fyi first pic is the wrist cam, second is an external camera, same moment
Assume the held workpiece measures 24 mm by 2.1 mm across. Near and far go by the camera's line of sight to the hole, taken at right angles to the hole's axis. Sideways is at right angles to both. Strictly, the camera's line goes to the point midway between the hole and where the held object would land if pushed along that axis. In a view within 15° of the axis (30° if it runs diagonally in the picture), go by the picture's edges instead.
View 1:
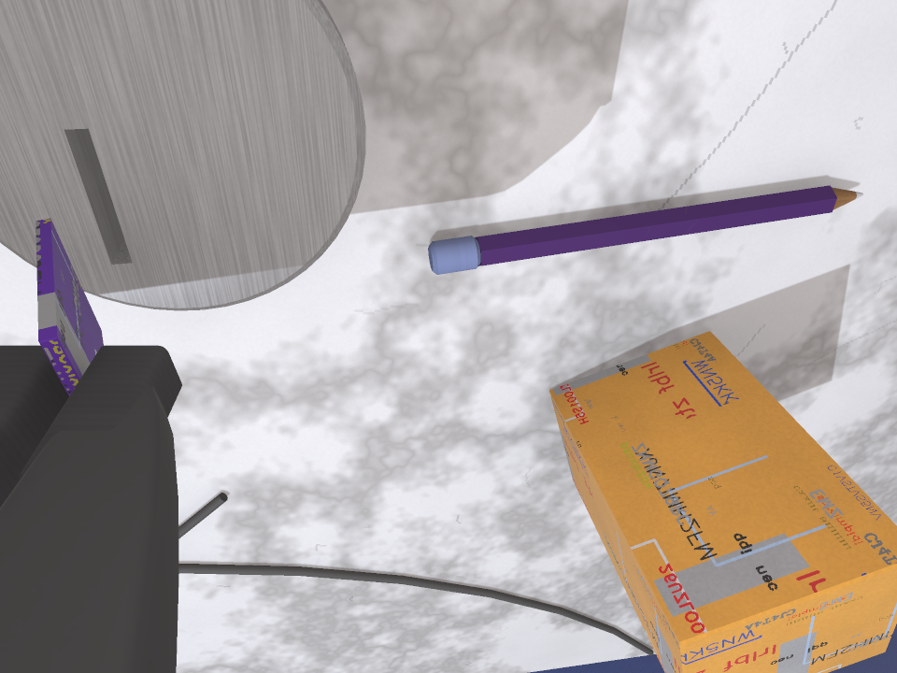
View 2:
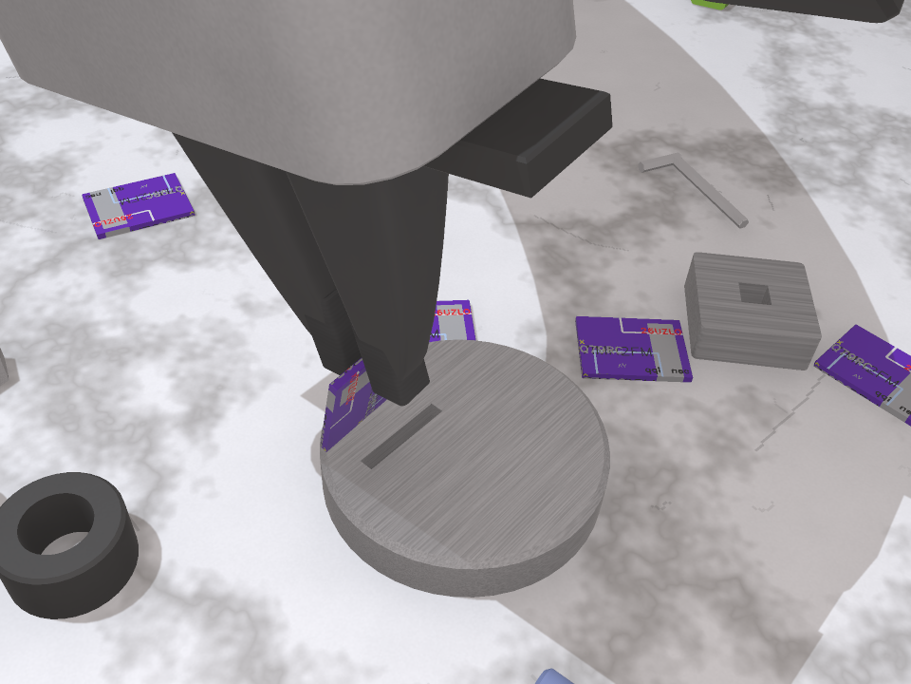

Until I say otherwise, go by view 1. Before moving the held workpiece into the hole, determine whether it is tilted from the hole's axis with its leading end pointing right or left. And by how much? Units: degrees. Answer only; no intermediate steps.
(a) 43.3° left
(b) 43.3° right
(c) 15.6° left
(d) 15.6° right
c
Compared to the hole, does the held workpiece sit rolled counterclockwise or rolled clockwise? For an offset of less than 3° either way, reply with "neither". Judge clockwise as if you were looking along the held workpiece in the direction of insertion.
neither
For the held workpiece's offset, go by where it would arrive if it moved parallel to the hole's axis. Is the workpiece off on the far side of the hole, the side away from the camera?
Yes
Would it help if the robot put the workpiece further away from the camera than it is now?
No
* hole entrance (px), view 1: (100, 201)
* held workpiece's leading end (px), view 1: (71, 279)
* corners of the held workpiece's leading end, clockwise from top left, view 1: (35, 220), (50, 217), (101, 329), (89, 332)
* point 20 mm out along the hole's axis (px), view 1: (67, 253)
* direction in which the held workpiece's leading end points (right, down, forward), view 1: [-0.46, -0.60, 0.65]
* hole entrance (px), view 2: (402, 435)
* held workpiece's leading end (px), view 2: (359, 417)
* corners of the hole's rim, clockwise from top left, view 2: (360, 460), (431, 403), (442, 411), (371, 469)
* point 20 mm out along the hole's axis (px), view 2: (402, 381)
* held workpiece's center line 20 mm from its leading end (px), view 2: (368, 379)
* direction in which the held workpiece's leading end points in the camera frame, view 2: [-0.18, 0.50, 0.85]
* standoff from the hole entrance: 1.08 cm
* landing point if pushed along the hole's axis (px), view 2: (361, 446)
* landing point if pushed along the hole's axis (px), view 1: (88, 250)
